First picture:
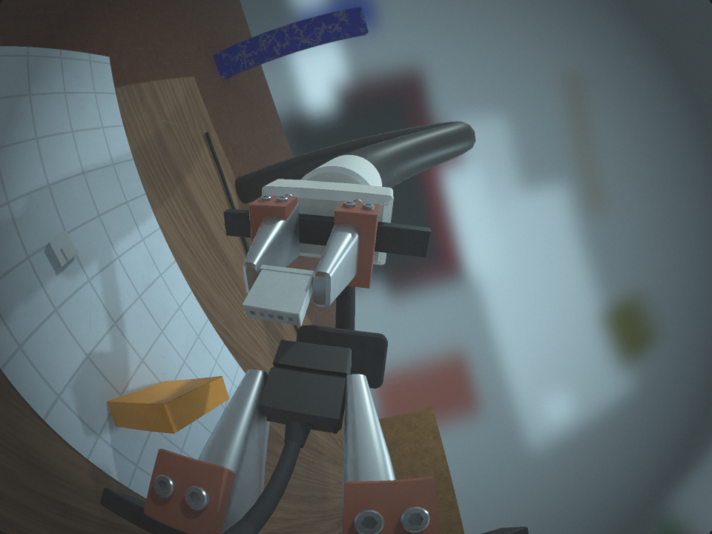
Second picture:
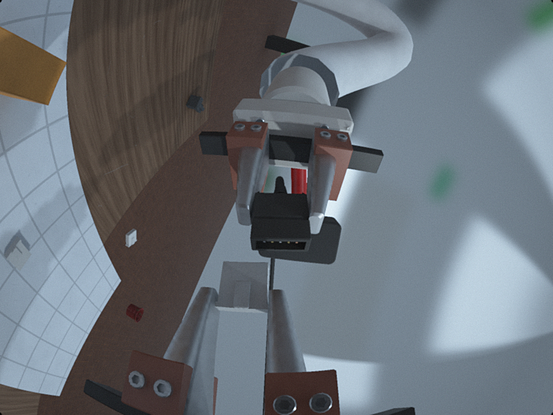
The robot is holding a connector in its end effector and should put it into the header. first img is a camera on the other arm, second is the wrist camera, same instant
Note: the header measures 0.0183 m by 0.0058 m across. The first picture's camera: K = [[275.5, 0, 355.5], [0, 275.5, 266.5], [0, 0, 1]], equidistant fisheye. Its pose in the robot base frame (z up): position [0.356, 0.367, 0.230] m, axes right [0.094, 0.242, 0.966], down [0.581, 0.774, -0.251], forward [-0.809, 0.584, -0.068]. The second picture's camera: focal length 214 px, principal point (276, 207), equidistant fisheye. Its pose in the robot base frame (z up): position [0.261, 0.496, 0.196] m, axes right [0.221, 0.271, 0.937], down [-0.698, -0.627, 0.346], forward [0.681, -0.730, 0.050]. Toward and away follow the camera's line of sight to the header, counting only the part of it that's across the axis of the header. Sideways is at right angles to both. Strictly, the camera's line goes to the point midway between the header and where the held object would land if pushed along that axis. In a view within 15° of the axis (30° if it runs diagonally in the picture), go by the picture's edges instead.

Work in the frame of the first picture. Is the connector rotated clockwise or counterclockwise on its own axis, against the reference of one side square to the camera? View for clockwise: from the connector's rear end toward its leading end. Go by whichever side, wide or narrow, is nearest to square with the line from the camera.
Clockwise
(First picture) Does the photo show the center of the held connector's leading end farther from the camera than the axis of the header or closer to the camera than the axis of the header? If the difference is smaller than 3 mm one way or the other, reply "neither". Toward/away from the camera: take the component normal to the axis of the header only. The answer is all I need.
Closer
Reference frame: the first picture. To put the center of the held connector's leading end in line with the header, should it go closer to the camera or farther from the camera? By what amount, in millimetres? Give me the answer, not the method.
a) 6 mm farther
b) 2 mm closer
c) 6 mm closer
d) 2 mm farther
a
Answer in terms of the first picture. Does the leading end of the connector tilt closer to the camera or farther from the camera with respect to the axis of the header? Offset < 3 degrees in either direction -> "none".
none
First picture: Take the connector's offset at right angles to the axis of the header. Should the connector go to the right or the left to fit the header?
It should go to the right.
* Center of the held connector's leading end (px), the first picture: (271, 316)
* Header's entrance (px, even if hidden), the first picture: (316, 351)
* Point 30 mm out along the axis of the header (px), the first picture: (333, 286)
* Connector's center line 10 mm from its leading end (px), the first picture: (281, 292)
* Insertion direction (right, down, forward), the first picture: [-0.12, 0.62, -0.77]
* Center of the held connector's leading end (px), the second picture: (246, 264)
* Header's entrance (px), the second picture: (280, 245)
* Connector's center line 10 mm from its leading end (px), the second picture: (244, 287)
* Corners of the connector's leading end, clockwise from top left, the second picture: (223, 260), (268, 262), (268, 267), (226, 266)
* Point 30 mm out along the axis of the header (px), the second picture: (280, 328)
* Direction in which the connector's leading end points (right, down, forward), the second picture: [0.01, -0.76, 0.65]
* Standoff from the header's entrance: 3 mm
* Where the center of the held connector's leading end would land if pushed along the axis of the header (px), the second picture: (246, 258)
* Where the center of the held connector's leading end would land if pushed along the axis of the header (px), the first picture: (268, 323)
